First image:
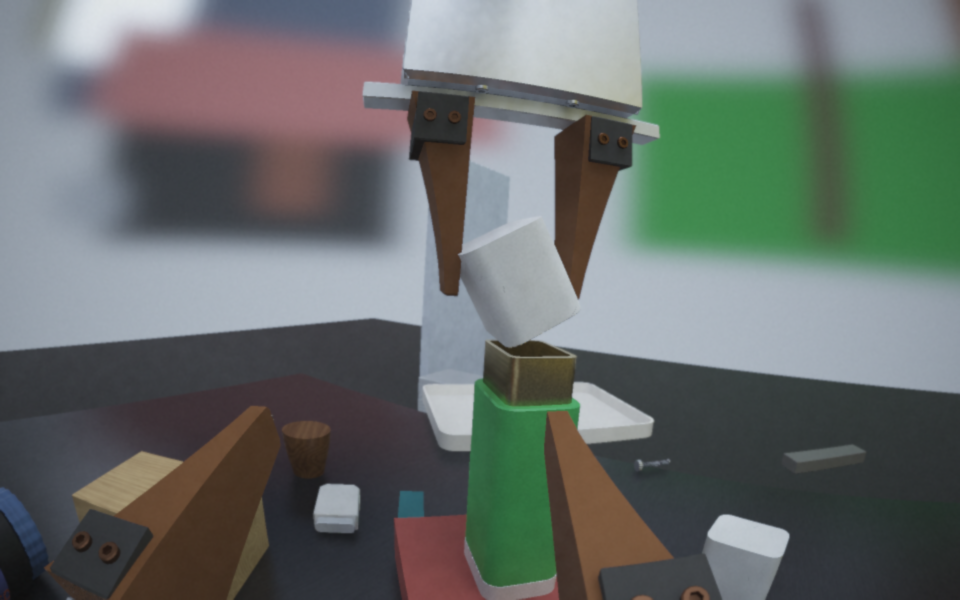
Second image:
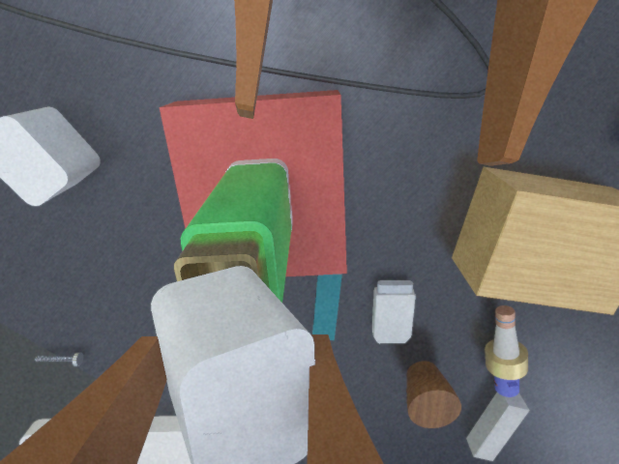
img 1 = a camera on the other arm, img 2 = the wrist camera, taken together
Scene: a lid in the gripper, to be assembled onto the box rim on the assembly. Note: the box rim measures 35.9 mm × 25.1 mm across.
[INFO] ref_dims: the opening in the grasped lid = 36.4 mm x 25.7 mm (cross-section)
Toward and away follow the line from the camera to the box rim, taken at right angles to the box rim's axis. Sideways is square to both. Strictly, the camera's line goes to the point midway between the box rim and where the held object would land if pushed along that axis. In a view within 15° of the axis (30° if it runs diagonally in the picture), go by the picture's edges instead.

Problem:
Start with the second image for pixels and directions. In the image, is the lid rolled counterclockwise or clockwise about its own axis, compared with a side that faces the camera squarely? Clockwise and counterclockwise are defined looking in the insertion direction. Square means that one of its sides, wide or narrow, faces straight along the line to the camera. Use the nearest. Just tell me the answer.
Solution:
Clockwise
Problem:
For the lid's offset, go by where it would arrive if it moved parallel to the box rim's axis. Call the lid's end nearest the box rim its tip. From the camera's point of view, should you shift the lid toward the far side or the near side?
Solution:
The near side
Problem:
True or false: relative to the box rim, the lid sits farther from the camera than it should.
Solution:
True
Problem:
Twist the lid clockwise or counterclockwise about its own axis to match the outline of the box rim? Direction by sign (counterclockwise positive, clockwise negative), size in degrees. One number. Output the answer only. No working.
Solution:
+3
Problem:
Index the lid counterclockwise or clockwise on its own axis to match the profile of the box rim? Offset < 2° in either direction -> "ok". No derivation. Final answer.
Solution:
Counterclockwise
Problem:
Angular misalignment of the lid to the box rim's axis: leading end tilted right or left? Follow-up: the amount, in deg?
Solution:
Left, 26°
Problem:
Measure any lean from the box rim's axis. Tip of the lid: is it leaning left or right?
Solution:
Left.
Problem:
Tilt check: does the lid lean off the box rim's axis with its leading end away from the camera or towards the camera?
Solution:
Away
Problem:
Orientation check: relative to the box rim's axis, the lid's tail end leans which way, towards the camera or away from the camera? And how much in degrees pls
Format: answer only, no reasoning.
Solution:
Towards, 14°
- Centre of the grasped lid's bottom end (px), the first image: [530, 319]
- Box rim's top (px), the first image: [528, 347]
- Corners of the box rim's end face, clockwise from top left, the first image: [482, 339], [541, 339], [580, 357], [511, 358]
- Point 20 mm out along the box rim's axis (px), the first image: [531, 293]
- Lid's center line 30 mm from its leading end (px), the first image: [496, 247]
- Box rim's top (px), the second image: [222, 306]
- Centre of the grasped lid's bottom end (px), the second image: [213, 334]
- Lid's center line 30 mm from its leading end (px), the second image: [250, 403]
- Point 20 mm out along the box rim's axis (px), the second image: [207, 349]
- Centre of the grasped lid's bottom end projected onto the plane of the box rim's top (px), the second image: [220, 314]
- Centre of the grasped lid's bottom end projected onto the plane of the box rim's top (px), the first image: [528, 346]
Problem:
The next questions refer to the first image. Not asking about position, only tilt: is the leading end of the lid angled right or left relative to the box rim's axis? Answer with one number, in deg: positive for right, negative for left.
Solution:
+27
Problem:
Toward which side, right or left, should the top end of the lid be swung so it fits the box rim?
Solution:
right
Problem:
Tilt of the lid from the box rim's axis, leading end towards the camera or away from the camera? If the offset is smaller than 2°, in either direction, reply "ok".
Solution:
Away
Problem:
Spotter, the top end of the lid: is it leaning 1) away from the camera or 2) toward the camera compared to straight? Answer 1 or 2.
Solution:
2
